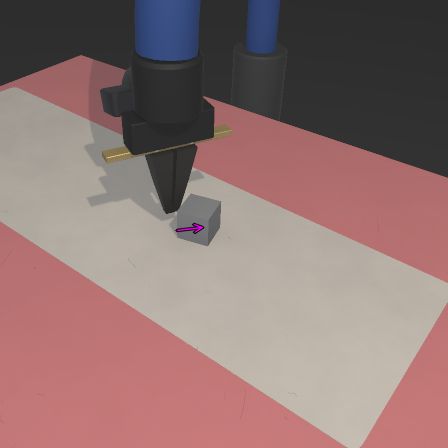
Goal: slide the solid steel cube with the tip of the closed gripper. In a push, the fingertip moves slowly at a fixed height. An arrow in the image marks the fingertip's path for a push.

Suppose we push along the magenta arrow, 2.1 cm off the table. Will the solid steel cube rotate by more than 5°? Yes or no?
Yes
